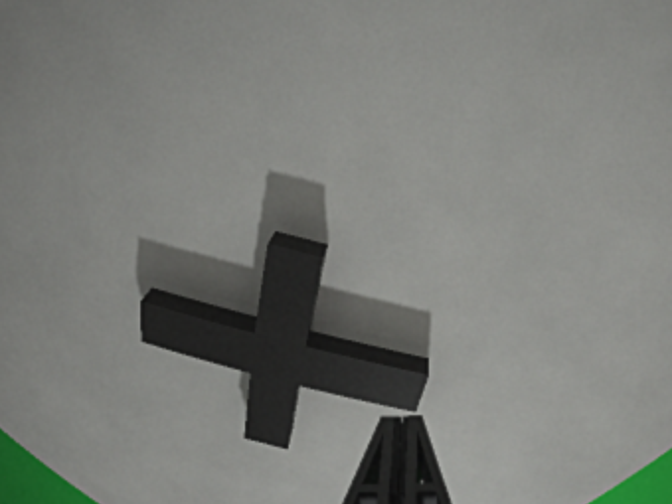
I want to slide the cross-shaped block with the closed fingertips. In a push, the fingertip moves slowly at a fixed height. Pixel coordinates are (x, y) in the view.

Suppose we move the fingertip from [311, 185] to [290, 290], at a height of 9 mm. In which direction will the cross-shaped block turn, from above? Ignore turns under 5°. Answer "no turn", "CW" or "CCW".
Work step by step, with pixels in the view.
In the view, it goes mostly down.
The center of mass is at [280, 352].
The push's line passes through the center of mass.
Pushing down, through the center of mass, slides it with almost no turn.
Answer: no turn
